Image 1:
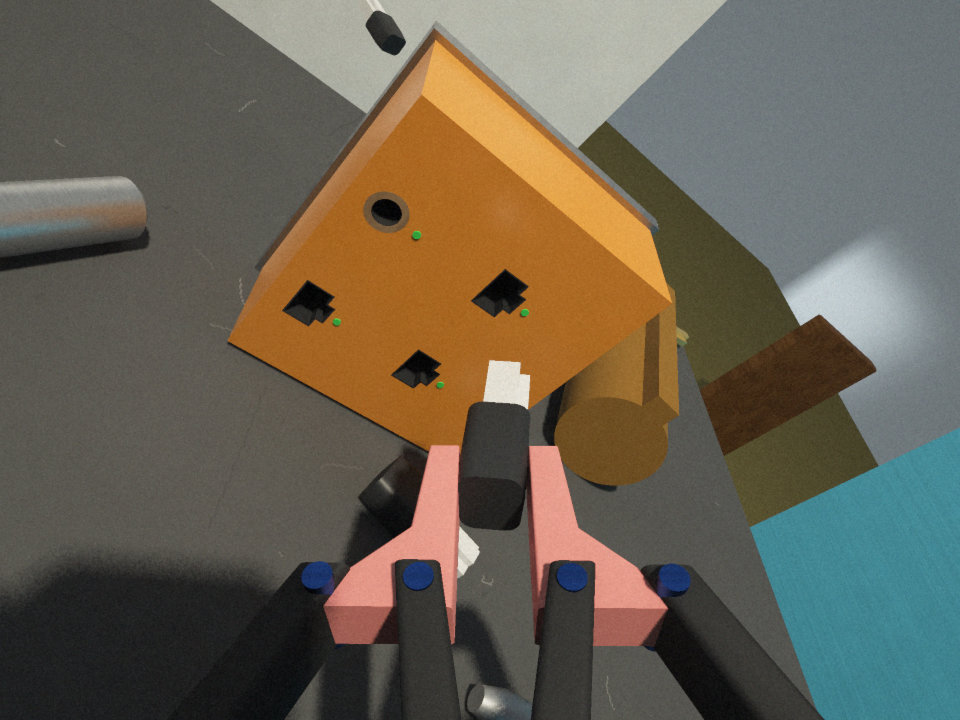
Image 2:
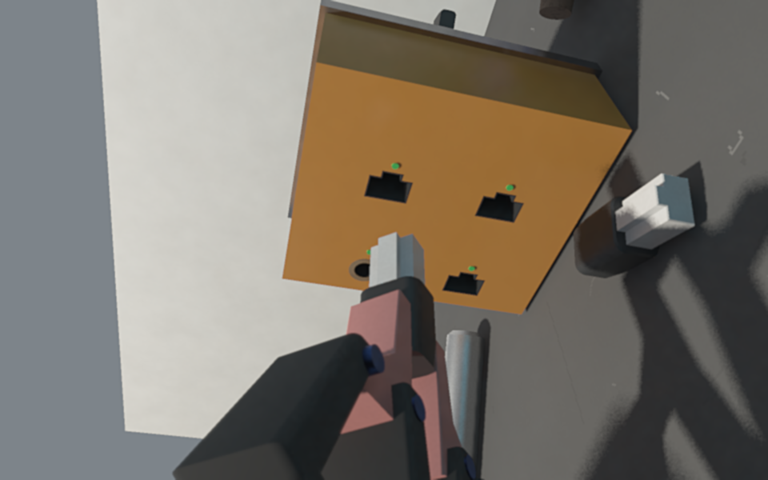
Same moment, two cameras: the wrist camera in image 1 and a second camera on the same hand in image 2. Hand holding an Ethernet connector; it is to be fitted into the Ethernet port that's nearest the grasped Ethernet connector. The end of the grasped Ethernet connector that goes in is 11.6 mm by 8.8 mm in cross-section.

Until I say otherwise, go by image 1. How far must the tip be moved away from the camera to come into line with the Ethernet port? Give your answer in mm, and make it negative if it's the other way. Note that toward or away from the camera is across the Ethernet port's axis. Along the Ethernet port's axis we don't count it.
-2.8

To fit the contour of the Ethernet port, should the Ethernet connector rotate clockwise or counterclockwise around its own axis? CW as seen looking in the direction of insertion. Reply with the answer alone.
clockwise

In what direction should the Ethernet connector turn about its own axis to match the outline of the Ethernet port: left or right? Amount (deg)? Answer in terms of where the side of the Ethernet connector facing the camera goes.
right, 40.8 degrees

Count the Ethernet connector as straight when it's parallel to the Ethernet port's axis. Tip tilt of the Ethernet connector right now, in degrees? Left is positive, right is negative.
-4.2°

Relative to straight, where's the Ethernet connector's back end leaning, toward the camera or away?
It's leaning toward the camera.

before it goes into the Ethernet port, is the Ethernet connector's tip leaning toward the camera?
no

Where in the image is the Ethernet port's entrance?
(499, 293)

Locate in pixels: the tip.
(504, 381)

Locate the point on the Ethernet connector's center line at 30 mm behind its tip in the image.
(492, 486)

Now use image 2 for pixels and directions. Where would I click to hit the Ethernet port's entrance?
(388, 189)

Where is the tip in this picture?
(397, 247)

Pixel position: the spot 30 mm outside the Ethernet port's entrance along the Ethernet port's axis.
(390, 260)

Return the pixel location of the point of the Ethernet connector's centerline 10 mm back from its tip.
(397, 278)

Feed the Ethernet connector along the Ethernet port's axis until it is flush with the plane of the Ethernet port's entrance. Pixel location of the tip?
(394, 182)

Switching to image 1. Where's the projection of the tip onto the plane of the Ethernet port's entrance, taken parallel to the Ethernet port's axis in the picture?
(504, 302)
